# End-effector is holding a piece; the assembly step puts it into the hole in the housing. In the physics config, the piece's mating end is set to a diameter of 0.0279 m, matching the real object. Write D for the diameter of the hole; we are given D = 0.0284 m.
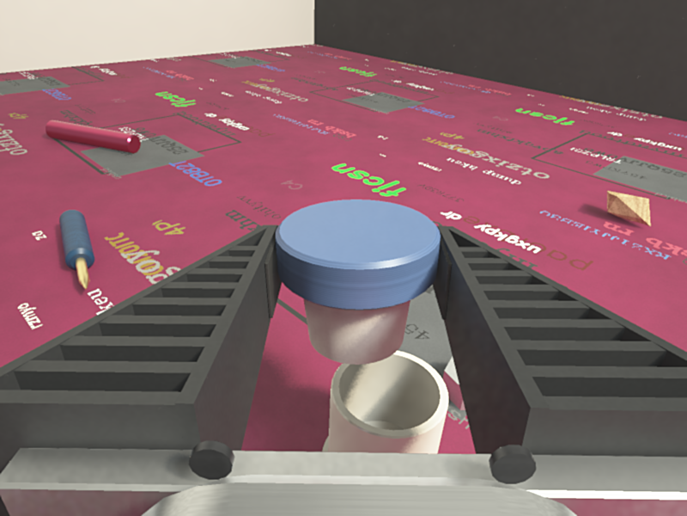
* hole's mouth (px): (389, 388)
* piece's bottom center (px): (356, 333)
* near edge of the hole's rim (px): (387, 429)
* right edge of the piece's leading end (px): (403, 337)
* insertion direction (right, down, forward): [-0.04, 0.86, 0.52]
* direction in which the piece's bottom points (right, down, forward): [0.00, 0.89, 0.45]
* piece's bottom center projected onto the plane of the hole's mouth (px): (352, 379)
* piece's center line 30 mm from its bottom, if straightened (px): (363, 235)
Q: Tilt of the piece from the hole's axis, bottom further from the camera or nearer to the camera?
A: nearer
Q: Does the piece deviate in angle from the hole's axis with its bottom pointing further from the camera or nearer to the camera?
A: nearer
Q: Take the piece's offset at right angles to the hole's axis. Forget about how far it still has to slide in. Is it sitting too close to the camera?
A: No
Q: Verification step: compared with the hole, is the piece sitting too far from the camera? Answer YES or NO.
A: YES
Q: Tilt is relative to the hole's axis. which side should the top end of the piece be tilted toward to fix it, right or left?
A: right
